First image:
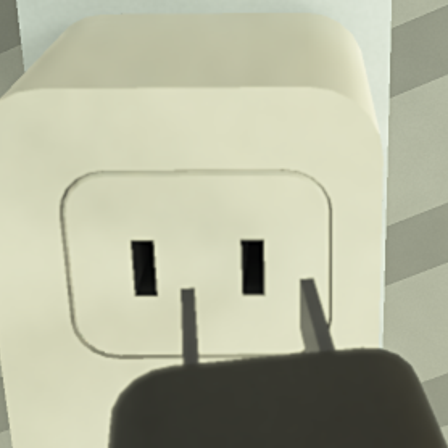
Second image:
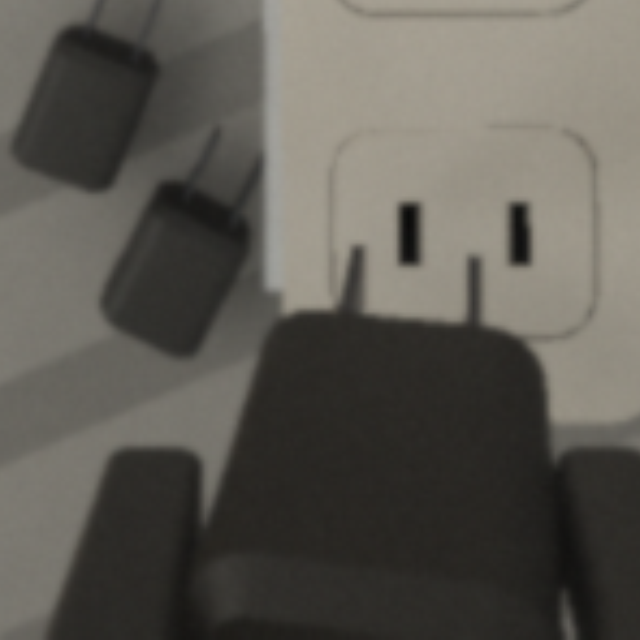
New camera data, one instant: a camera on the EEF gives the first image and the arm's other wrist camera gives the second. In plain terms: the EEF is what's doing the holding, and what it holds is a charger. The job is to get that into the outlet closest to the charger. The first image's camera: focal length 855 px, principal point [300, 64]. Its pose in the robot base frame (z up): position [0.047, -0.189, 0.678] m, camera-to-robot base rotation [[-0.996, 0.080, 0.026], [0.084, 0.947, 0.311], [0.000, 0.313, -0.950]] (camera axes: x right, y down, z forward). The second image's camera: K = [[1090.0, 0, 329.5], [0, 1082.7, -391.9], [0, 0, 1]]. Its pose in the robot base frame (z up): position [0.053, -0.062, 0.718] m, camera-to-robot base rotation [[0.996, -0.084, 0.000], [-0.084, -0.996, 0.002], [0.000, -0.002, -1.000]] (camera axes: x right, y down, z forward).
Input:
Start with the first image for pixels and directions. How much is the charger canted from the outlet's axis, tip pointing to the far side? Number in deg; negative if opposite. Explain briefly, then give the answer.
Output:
Tip at [248, 306]
20 mm back along its center line: [269, 439]
If it were straight, that would be at [234, 442]
The difference has a component of 5.2 px to the near side
At about 9.5 px/mm, that's 5.2 / 9.5 = 0.5 mm
Its back end leans asin(0.5 / 20) = 1° that way, so its tip points to the far side
So: 1
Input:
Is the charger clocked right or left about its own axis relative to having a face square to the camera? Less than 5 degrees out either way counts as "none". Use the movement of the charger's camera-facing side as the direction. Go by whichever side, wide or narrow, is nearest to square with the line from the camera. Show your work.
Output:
Across its tip, its midline runs from [181, 312] to [313, 301]
Square to the camera, that would run from [182, 319] to [312, 294]
So it's rolled about 7° right
So: Right
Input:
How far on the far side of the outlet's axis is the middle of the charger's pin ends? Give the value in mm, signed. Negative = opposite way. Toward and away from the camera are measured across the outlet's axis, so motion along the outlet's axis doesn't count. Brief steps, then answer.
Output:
The first image: tip at [248, 306], outlet at [198, 268]
The second image: tip at [416, 276], outlet at [464, 234]
Let g be the gap along the axis, d the offset away from the first image's camera, and s the offset to the right in the first image
s ≈ 6.1 mm
In the first image it looks 3.0 mm out along the axis: 0.53 g + 0.84 d - 0.05 s = 3.0
In the second image it looks 2.9 mm out along the axis: 0.51 g - 0.8 d - 0.31 s = 2.9
Solving: g = 7.8 mm, d = -1.0 mm
So: -1.0
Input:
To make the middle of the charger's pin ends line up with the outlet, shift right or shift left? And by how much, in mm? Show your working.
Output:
Tip at [248, 306], outlet at [198, 268]
Gap along the axis ≈ 7.9 mm
Pushed straight in, it lands at [252, 267]
Its miss has a component of 52.7 px right
Scale that way ≈ 8.59 px/mm
Offset = 52.7 / 8.59 = 6.1 mm
So: Left, 6.1 mm
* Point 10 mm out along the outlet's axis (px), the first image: [187, 319]
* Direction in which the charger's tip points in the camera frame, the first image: [-0.15, -0.31, 0.94]
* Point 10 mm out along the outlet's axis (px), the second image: [476, 287]
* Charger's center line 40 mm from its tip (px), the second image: [379, 608]
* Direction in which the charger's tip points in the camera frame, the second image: [0.15, 0.00, 0.99]
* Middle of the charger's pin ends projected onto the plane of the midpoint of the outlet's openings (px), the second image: [411, 235]
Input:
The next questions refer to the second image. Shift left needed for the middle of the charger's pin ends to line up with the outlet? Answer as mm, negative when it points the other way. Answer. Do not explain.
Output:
-6.1
